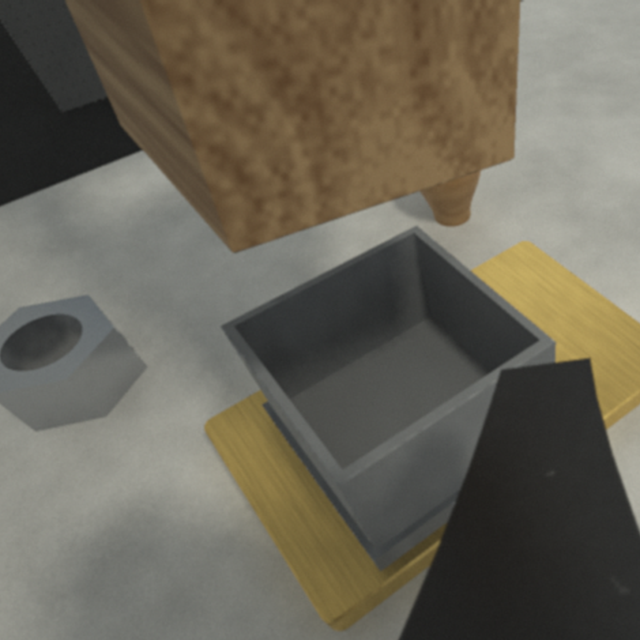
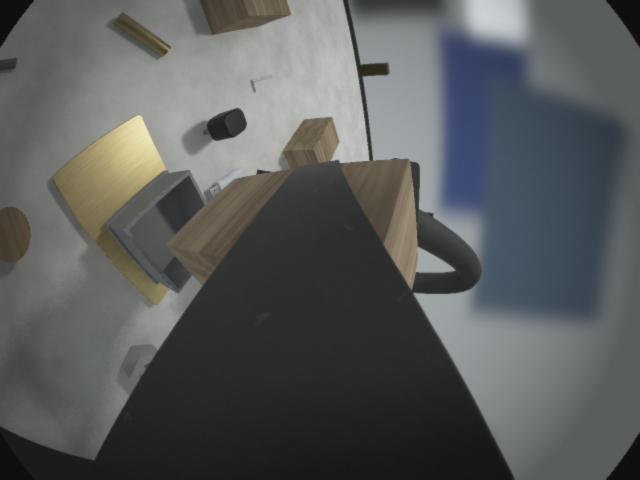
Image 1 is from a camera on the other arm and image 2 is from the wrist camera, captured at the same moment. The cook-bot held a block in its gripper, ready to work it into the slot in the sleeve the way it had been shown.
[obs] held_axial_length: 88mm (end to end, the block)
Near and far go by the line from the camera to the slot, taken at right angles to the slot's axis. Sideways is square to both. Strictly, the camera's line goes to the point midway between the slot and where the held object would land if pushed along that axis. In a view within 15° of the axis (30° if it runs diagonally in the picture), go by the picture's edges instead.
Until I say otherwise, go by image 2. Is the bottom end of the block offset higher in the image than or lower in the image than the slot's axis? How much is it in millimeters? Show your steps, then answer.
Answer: Tip at (227, 245), slot at (181, 232)
Gap along the axis ≈ 48.6 mm
Pushed straight in, it lands at (180, 235)
Its miss has a component of 2.6 px toward the bottom of the picture
Scale that way ≈ 1.51 px/mm
Offset = 2.6 / 1.51 = 1.7 mm
Answer: 1.7 mm lower
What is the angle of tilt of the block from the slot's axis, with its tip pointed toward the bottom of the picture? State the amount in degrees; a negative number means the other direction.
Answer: 3
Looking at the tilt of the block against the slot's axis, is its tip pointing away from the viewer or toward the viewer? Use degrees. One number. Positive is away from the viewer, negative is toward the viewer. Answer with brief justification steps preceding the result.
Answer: If it were straight, the block would be seen about 44° from end-on
It's seen about 37° from end-on
Its back end leans 44 - 37 = 7° toward the viewer, so its tip points away from the viewer
Answer: 7
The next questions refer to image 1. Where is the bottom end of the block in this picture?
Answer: (316, 144)
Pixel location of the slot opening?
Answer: (383, 332)
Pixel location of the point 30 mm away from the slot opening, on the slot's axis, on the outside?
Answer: (351, 232)
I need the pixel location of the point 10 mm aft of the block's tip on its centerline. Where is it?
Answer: (303, 84)
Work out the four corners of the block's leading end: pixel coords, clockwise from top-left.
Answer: (126, 128), (367, 75), (510, 160), (235, 253)
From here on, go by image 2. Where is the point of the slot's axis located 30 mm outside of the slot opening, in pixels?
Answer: (207, 238)
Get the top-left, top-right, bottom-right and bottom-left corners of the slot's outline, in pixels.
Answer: (128, 230), (188, 175), (221, 234), (178, 288)
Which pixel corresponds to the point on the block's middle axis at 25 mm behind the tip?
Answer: (260, 250)
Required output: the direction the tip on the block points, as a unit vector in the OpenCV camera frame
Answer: [-0.86, -0.06, 0.51]
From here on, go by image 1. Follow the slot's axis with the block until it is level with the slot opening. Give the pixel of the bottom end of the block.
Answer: (377, 331)
